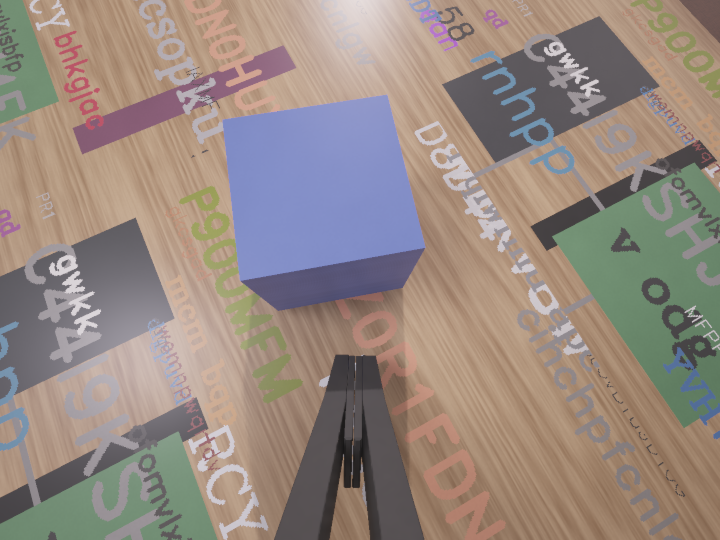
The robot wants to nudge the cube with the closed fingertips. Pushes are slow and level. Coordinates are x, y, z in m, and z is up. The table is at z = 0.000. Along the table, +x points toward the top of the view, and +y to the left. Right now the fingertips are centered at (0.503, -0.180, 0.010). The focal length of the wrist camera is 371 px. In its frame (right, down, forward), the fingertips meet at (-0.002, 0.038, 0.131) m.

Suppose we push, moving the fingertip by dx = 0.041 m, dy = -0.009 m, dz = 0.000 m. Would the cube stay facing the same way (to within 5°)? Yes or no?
No

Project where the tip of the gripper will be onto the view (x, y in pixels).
(379, 265)

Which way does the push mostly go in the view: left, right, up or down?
up

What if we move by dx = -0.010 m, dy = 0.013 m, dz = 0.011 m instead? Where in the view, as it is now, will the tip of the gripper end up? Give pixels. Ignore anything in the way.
(314, 409)
